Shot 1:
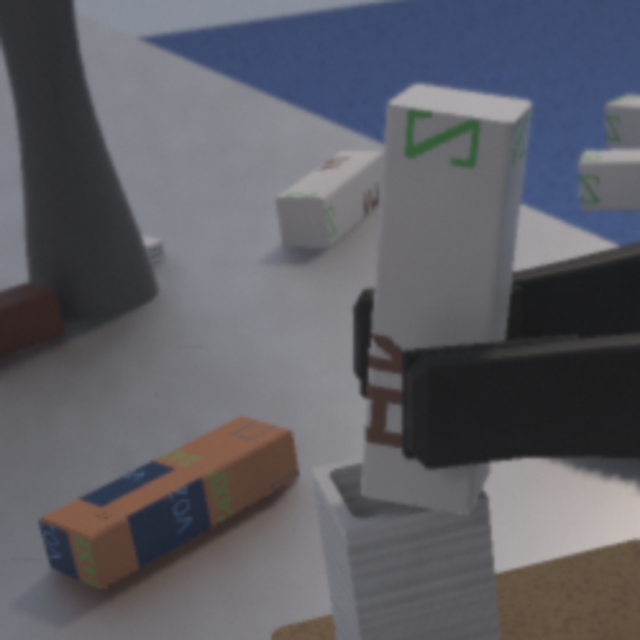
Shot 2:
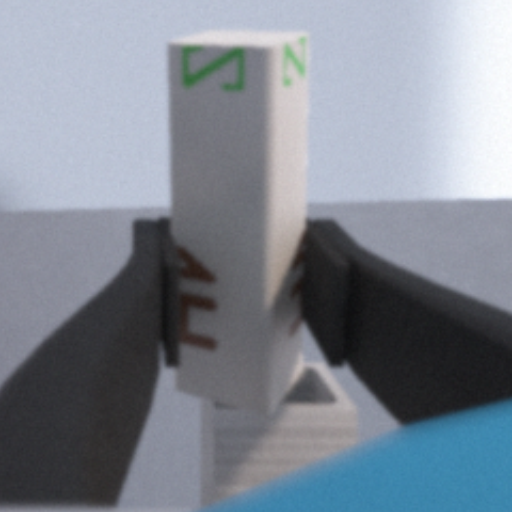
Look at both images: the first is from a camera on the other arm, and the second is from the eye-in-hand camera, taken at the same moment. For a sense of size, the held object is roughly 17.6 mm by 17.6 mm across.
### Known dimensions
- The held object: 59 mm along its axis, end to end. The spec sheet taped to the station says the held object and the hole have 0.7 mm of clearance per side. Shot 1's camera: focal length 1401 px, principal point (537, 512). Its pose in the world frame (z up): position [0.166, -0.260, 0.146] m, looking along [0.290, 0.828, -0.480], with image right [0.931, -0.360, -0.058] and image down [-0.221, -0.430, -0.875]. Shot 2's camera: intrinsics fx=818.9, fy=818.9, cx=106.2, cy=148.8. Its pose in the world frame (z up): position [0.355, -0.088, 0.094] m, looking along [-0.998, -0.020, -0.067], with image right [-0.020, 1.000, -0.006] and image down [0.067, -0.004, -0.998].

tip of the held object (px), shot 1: (426, 482)
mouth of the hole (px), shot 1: (397, 482)
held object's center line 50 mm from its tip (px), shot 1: (456, 168)
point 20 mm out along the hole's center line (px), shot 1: (383, 368)
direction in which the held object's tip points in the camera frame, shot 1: [-0.12, 0.89, 0.45]
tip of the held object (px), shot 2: (239, 378)
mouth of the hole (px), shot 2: (272, 383)
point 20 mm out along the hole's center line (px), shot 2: (273, 273)
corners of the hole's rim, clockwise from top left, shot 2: (213, 366), (314, 366), (340, 404), (225, 404)
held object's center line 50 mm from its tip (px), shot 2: (239, 95)
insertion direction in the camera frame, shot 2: [0.01, 1.00, 0.07]
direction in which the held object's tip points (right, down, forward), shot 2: [0.04, 0.97, 0.24]
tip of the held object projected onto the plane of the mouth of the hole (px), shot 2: (239, 390)
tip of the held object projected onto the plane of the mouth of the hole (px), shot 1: (428, 494)

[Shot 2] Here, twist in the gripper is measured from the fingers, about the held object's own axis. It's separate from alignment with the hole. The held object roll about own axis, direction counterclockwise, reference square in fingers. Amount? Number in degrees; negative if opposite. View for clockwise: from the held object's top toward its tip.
-29.9

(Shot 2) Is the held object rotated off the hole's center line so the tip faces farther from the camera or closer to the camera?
farther

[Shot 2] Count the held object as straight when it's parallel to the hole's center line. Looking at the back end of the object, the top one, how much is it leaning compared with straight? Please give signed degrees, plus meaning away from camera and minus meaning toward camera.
-10.3°

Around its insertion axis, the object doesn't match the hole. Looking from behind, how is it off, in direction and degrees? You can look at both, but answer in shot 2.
Clockwise by 30.0°

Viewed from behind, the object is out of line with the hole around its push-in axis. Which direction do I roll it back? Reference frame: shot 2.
Counterclockwise

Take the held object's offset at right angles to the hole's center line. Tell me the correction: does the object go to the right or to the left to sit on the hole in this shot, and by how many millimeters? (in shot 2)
To the right, 5.8 millimeters

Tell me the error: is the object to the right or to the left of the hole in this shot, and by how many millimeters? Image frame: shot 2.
To the left, 5.8 millimeters

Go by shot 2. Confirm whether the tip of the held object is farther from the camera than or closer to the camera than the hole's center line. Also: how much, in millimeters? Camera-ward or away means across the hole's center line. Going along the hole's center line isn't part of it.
closer, 4.3 mm

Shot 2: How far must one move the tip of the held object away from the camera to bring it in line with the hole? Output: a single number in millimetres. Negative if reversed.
4.3

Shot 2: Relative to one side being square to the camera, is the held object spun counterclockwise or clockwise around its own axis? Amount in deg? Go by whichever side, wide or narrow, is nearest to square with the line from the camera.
clockwise, 22.0°

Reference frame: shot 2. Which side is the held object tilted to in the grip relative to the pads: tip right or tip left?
right

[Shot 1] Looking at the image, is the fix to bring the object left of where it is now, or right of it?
The fix is to bring it left.

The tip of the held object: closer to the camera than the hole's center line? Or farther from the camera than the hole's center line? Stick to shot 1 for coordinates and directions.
closer

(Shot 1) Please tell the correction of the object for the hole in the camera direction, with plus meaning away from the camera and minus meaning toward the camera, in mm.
+5.5 mm
